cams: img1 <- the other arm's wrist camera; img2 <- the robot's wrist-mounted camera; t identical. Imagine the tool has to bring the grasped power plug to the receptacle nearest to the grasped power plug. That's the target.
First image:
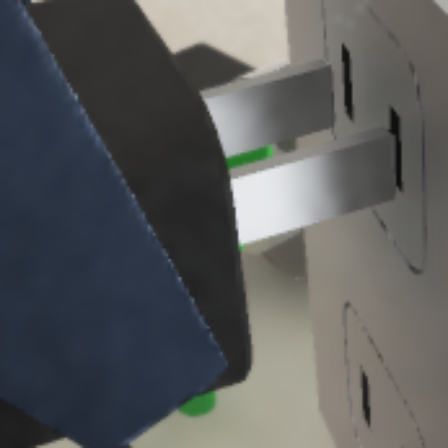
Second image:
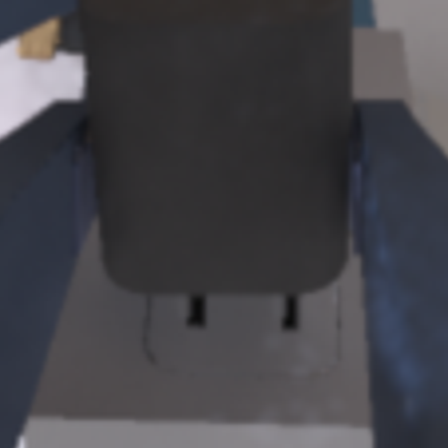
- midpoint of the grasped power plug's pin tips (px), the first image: [361, 125]
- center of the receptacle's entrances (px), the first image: [370, 114]
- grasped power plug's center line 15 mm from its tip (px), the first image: [194, 172]
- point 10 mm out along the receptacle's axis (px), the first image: [258, 138]
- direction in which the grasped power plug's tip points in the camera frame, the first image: [0.94, -0.27, 0.20]
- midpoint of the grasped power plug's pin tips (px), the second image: [232, 298]
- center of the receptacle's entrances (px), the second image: [243, 305]
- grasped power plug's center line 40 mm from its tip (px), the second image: [224, 67]
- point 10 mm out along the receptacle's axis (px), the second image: [248, 253]
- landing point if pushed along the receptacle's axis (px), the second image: [231, 305]
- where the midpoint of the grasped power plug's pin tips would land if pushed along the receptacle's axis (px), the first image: [376, 122]
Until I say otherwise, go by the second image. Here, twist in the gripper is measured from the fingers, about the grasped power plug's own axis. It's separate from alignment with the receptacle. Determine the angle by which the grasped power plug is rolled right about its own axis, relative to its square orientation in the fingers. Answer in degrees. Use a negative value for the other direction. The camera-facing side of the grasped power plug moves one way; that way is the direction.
0
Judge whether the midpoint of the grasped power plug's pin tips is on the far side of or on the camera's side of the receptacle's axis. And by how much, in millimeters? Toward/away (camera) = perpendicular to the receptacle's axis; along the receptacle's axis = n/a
camera's side, 0.2 mm
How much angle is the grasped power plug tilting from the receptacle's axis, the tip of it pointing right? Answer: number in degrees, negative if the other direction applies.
5
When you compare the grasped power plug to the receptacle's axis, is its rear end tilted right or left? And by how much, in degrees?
left, 5 deg
